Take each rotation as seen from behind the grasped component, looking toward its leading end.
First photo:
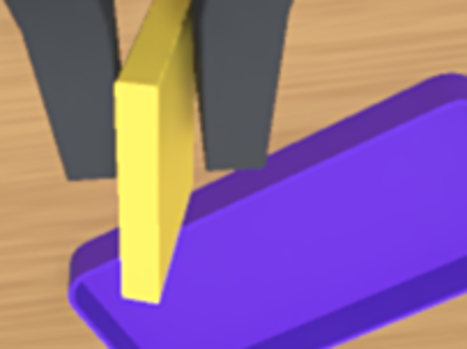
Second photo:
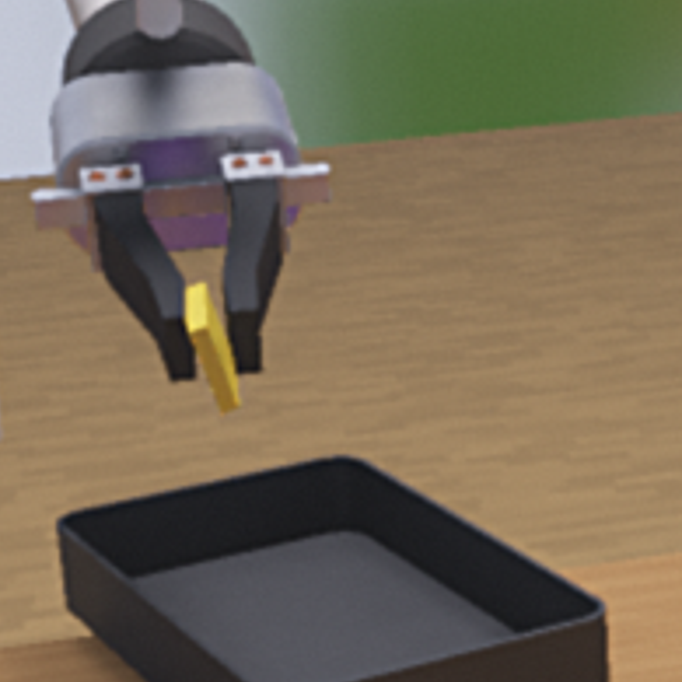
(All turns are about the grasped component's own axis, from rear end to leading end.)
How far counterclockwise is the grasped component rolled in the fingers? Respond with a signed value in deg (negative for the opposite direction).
-15

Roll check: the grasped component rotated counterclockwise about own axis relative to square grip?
No
